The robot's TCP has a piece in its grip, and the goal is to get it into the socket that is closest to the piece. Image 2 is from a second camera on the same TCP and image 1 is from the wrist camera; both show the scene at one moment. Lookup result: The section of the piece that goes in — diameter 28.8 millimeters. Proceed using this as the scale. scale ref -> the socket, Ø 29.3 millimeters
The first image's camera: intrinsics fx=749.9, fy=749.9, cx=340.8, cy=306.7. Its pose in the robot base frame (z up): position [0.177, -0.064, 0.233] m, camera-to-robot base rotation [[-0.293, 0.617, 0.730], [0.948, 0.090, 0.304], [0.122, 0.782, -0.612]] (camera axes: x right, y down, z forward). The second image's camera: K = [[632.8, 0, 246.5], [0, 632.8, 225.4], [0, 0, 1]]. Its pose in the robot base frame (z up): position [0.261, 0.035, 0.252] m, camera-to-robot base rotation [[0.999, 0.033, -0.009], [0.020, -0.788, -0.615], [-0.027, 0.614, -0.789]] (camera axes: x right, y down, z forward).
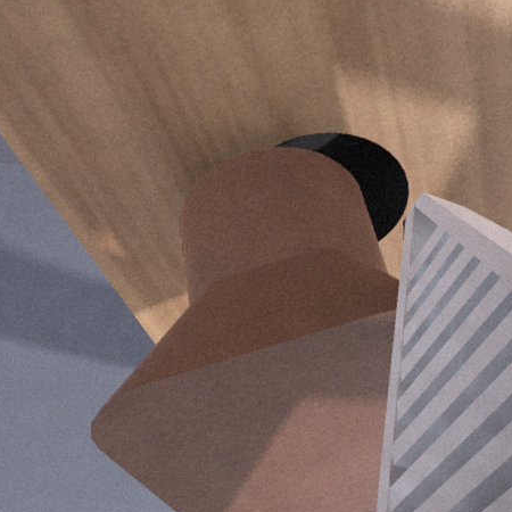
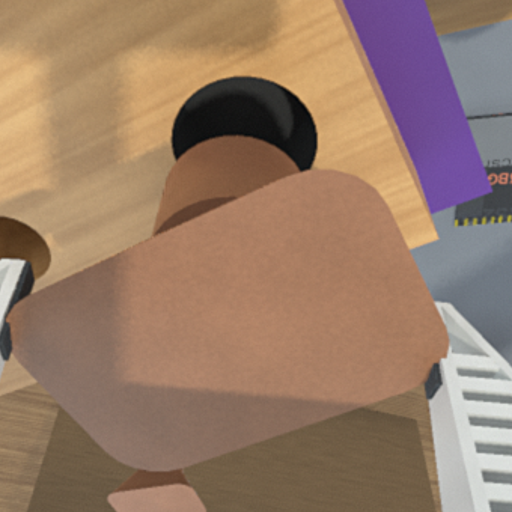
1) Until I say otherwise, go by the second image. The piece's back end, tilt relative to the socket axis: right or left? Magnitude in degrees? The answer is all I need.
0°

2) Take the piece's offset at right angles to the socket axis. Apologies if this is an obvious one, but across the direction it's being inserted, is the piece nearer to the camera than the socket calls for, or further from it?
further

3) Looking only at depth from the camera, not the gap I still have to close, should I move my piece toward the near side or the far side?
Toward the near side.

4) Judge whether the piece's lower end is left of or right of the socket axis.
left

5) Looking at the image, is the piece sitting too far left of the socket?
Yes

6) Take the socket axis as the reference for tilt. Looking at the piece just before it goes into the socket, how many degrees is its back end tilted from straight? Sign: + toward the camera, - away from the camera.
+6°

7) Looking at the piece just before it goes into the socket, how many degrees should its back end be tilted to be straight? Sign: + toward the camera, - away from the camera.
-6°
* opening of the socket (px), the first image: [322, 203]
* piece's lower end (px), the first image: [271, 214]
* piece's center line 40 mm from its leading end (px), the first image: [323, 442]
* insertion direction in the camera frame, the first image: [-0.12, -0.78, 0.61]
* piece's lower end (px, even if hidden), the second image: [235, 199]
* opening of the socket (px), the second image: [244, 144]
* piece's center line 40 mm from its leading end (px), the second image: [227, 332]
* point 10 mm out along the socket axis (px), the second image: [242, 171]
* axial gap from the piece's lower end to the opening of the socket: 6 mm
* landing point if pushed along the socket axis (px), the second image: [236, 183]
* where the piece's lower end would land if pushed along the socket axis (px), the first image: [269, 189]

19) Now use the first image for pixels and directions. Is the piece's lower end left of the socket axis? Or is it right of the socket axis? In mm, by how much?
left, 8 mm

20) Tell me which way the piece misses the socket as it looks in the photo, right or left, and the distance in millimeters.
Left, 8 millimeters
